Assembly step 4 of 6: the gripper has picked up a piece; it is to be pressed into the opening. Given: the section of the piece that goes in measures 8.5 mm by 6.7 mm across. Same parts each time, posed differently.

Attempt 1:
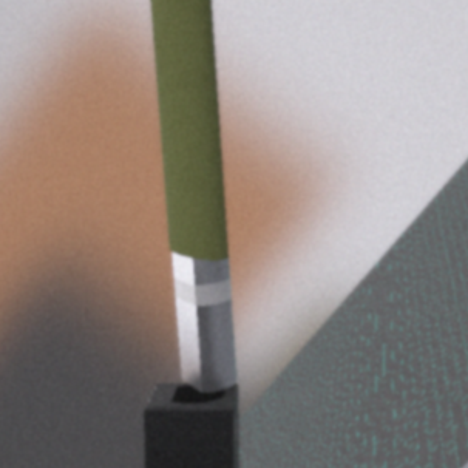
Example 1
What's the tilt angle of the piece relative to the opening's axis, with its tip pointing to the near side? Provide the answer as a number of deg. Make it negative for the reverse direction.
-2
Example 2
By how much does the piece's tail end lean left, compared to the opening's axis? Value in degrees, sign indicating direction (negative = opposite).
3
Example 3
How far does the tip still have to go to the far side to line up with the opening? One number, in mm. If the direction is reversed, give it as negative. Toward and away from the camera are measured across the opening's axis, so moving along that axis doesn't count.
-4.1
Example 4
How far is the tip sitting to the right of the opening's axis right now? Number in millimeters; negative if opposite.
2.0
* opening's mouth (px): (193, 394)
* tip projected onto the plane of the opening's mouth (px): (207, 385)
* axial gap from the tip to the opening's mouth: 0.3 mm

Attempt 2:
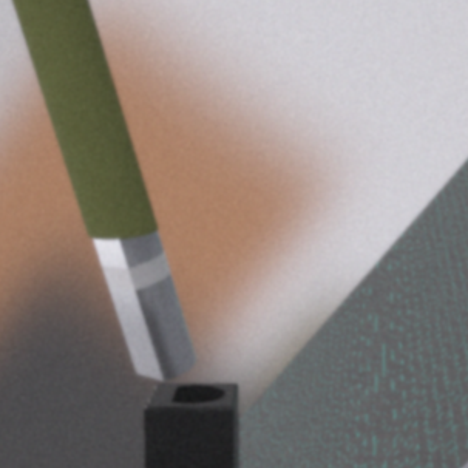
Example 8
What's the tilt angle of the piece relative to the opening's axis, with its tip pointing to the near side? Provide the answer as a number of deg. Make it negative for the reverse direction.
-4
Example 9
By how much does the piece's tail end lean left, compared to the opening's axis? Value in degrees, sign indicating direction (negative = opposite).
15
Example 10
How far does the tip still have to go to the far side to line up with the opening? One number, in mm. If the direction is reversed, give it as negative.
8.0
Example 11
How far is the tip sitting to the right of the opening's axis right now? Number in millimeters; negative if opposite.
-3.6
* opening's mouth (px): (193, 394)
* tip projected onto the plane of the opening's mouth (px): (166, 413)
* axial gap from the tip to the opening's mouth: 5.7 mm

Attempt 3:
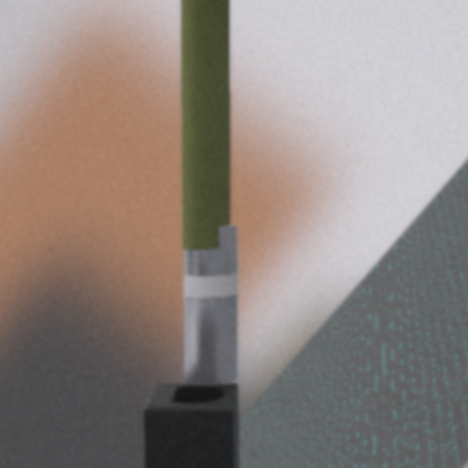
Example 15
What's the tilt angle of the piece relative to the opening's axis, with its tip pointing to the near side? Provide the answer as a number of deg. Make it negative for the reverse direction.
5
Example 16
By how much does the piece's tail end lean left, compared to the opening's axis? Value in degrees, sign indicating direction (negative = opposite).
0
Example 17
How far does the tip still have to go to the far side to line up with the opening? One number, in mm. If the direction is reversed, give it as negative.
-4.3
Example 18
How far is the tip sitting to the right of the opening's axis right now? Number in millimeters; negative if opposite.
2.1
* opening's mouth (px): (193, 394)
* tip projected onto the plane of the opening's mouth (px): (208, 384)
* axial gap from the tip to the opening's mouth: 0.7 mm

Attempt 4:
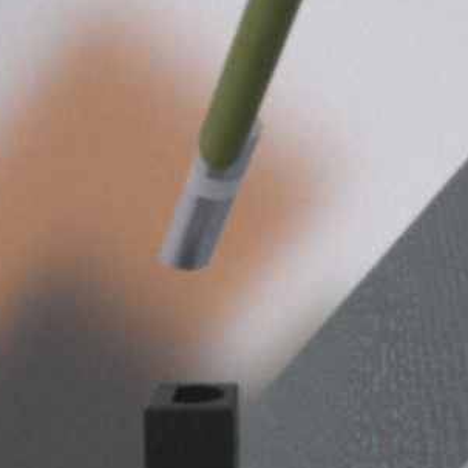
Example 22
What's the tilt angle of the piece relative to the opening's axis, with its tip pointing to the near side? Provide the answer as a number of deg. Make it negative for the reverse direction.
-31
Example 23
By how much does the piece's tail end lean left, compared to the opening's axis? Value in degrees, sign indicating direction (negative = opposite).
-17
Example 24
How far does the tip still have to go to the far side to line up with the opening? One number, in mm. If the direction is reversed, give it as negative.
-0.2
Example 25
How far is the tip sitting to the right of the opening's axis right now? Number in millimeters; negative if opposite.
-1.4
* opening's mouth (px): (193, 394)
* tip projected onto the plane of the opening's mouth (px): (182, 393)
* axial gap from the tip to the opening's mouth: 20.0 mm

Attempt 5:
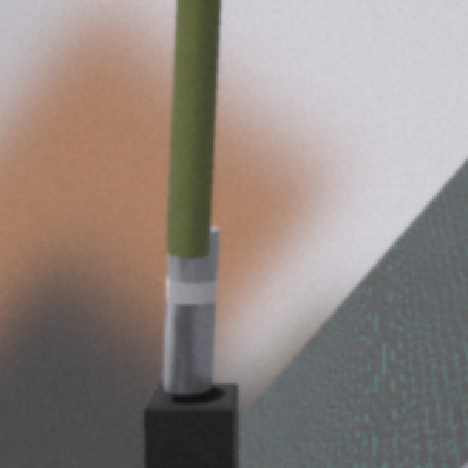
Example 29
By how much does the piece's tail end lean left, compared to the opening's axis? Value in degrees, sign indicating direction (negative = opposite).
-3
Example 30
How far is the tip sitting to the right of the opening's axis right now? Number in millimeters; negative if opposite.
-1.6
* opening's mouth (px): (193, 394)
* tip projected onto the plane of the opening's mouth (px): (181, 394)
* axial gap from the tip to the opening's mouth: 1.2 mm
